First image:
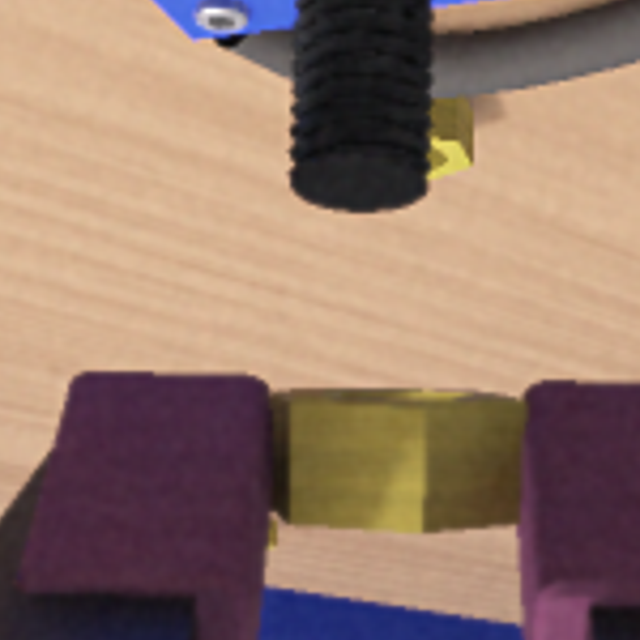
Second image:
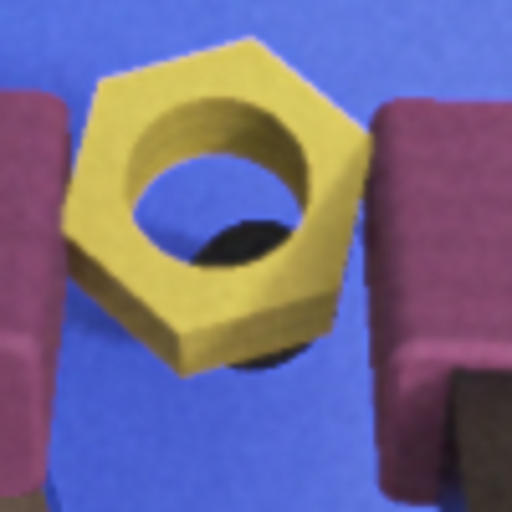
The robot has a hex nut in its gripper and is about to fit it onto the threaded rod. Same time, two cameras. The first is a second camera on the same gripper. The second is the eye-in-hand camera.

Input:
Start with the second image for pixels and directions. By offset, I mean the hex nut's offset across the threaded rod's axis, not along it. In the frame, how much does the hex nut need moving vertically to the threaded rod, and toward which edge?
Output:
2 mm, toward the bottom edge
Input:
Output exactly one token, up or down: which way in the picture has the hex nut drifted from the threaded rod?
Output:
up
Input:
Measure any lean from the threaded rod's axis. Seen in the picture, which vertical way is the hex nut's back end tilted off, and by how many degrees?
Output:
Up, 17°
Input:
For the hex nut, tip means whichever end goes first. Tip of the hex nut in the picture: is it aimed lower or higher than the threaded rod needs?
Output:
lower
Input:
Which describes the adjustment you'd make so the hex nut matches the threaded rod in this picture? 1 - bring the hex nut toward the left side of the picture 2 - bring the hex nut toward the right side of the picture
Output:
2
